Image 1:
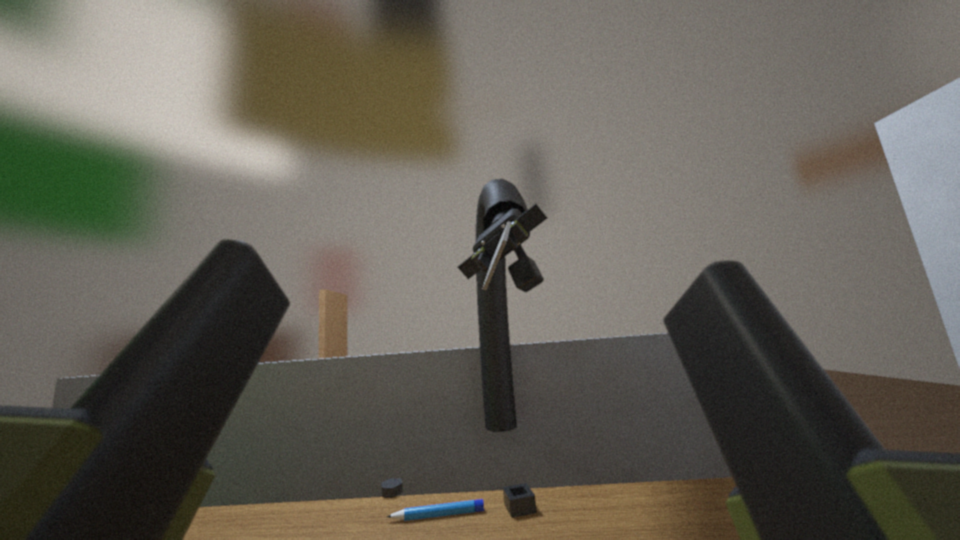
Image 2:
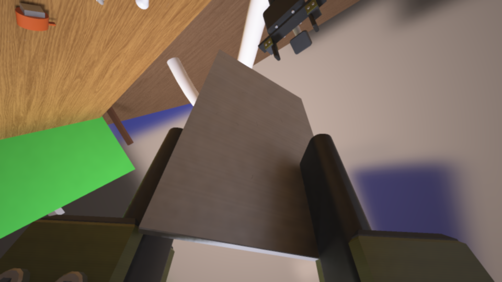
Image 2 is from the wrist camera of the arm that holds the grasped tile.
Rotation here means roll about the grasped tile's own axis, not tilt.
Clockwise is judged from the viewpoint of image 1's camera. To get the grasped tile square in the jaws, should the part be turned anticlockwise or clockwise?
Clockwise
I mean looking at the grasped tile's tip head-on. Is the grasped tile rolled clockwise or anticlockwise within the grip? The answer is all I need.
Anticlockwise
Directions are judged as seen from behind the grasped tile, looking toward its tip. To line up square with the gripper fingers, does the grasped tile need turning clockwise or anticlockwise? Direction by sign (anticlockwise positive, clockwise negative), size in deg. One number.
29
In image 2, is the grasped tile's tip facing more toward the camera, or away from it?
Away
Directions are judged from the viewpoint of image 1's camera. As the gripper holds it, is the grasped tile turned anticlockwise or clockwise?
Anticlockwise
